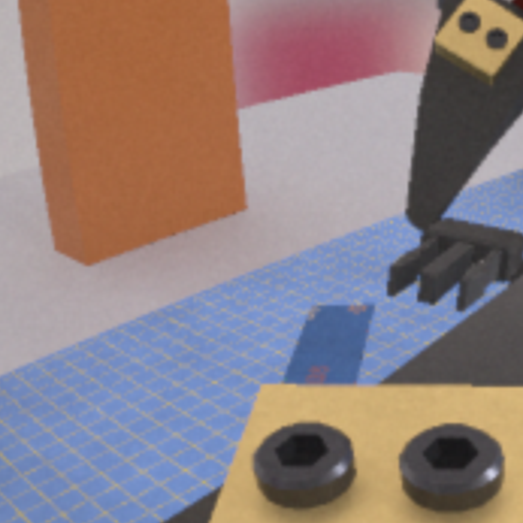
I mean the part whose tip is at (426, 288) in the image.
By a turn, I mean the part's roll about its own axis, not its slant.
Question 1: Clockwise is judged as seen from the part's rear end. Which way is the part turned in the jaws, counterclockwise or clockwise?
Clockwise

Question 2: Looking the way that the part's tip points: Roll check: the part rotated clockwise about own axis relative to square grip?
Yes

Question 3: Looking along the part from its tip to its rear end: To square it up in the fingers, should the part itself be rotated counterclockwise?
No
